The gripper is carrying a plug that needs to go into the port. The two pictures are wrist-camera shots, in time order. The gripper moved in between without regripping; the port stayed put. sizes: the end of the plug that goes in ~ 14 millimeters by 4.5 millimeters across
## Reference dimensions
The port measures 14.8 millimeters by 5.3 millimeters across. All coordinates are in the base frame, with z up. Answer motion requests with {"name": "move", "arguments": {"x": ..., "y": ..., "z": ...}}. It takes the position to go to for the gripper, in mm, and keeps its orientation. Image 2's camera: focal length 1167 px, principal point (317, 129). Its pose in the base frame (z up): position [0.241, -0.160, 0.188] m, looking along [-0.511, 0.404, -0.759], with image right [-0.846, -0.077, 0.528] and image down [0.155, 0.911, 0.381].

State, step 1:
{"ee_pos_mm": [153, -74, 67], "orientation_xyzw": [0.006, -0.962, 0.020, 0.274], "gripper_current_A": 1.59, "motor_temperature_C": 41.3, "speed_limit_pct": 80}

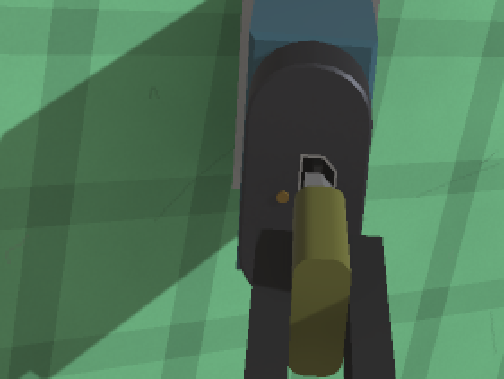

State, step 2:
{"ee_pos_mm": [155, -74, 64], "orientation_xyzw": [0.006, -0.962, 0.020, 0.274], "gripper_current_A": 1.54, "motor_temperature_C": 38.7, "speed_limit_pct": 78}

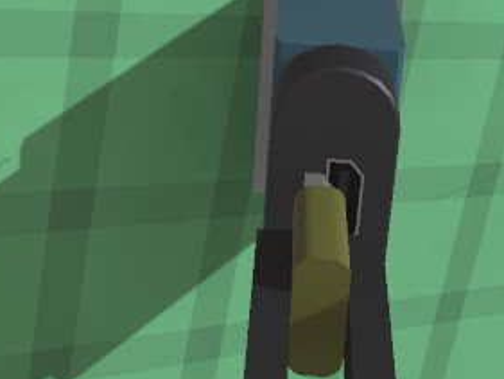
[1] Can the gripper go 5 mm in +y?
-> {"name": "move", "arguments": {"x": 155, "y": -69, "z": 64}}
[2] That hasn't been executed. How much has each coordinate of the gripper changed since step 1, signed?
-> [2, 0, -3]
